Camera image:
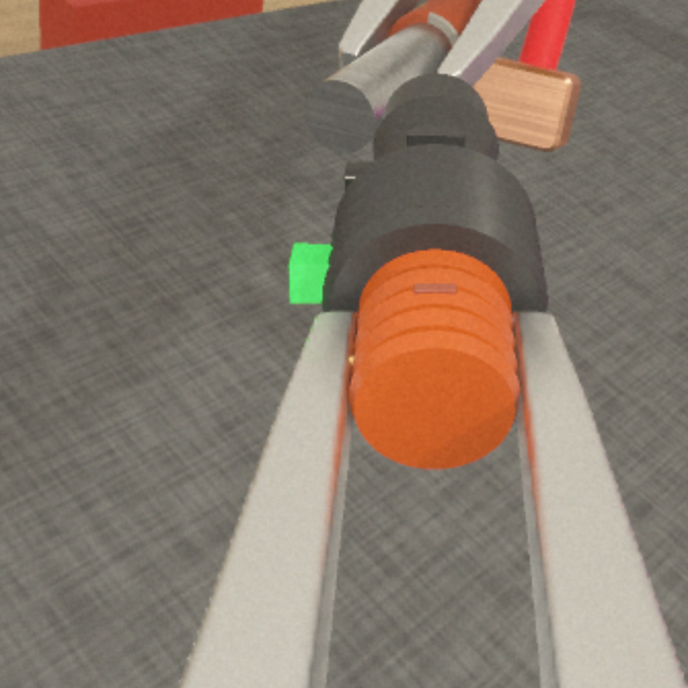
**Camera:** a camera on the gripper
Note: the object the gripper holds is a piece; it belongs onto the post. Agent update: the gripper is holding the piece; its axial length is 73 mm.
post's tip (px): [339, 117]
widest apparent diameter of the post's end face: 77 px
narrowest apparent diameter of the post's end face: 65 px
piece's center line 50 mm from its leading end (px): [435, 289]
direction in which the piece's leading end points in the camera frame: [-0.02, -0.54, 0.84]
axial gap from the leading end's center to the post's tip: 3.9 mm
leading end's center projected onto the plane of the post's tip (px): [443, 115]
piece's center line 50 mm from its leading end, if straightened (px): [305, 247]
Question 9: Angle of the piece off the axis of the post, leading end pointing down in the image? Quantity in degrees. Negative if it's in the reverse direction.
-6
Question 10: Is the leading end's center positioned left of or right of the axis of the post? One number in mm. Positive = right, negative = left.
20.0
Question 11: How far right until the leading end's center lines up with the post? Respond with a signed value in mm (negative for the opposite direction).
-20.0
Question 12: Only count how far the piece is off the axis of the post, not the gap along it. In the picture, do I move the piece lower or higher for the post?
Move it lower in the picture.
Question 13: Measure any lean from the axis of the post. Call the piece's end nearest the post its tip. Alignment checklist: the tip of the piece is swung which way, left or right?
left
